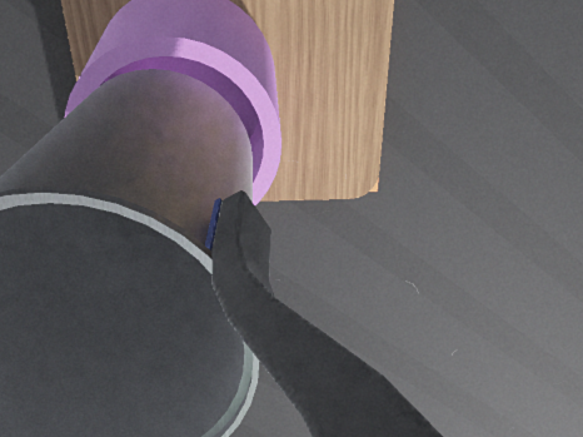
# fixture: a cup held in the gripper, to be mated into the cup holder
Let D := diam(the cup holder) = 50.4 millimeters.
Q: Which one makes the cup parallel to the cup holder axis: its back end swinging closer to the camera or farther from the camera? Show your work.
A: If it were straight, the cup would be seen about 28° from end-on
It's seen about 24° from end-on
Its back end leans 28 - 24 = 4° closer to the camera, so its tip points farther from the camera
So: farther
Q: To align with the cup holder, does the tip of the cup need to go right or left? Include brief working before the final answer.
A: Tip at (162, 160), cup holder at (174, 144)
Gap along the axis ≈ 14.6 mm
Pushed straight in, it lands at (167, 136)
Its miss has a component of 8.7 px left
Scale that way ≈ 3.65 px/mm
Offset = 8.7 / 3.65 = 2.4 mm
So: right
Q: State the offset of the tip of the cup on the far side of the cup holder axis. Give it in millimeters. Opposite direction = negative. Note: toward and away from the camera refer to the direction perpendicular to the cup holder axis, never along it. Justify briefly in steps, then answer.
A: Tip at (162, 160), cup holder at (174, 144)
Gap along the axis ≈ 14.6 mm
Pushed straight in, it lands at (167, 136)
Its miss has a component of 6.6 px closer to the camera
Scale that way ≈ 3.22 px/mm
Offset = 6.6 / 3.22 = 2.0 mm
So: -2.0
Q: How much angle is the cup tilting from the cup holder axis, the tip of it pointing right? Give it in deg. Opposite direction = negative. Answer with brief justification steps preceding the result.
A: Tip at (162, 160)
50 mm back along its center line: (122, 254)
If it were straight, that would be at (138, 273)
The difference has a component of 19.0 px left
At about 5.11 px/mm, that's 19.0 / 5.11 = 3.7 mm
Its back end leans asin(3.7 / 50) = 4° that way, so its tip points right
So: 4
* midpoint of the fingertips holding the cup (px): (106, 288)
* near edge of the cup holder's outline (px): (192, 59)
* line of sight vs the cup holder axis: 26°
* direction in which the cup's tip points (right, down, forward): [-0.02, -0.52, 0.86]
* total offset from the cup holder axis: 3.1 mm
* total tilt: 6°
